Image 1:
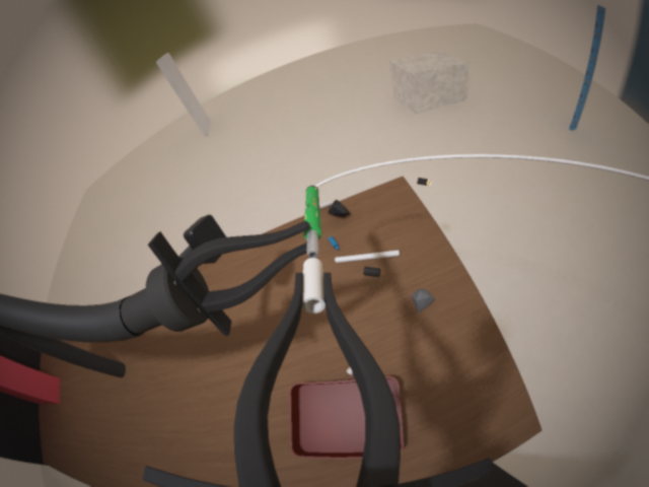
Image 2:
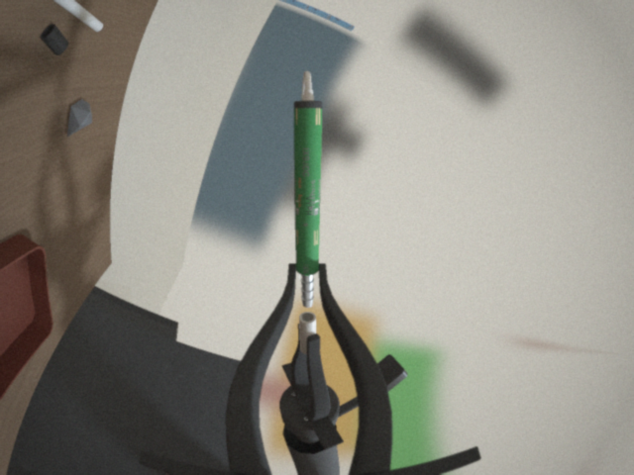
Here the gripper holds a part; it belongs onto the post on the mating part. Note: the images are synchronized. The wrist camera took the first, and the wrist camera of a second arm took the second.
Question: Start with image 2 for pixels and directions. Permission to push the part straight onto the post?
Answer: Yes. It's lined up and straight, so guide it straight on.
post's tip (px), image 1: (312, 255)
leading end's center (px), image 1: (313, 265)
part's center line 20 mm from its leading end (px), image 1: (313, 285)
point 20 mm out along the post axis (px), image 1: (313, 273)
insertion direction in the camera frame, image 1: [-0.04, -0.52, 0.85]
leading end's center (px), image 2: (307, 317)
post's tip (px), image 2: (307, 304)
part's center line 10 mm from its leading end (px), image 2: (307, 326)
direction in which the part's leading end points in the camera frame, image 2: [0.02, -0.90, -0.44]
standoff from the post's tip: 12.2 mm
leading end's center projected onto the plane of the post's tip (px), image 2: (307, 304)
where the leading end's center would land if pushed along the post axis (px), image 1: (312, 255)
